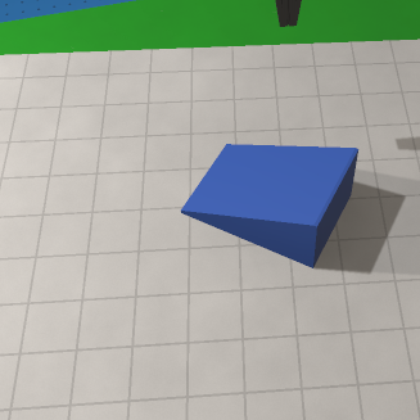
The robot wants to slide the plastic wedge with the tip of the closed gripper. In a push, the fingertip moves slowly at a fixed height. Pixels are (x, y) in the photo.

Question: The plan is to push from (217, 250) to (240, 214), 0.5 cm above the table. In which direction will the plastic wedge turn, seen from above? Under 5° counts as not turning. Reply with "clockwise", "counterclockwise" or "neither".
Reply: clockwise
